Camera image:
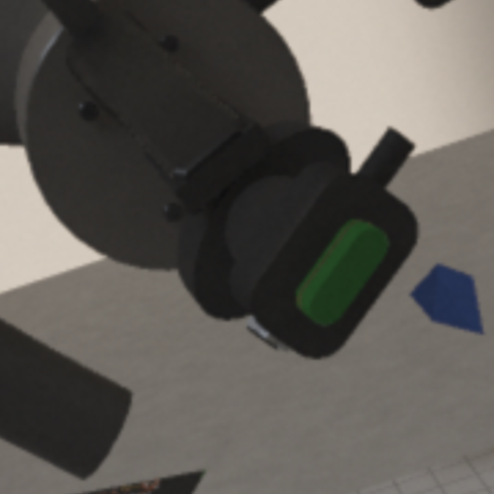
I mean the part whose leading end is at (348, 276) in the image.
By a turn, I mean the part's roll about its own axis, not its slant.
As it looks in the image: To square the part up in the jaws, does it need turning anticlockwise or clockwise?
clockwise
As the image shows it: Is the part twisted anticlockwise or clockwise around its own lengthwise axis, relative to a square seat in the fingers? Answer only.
anticlockwise
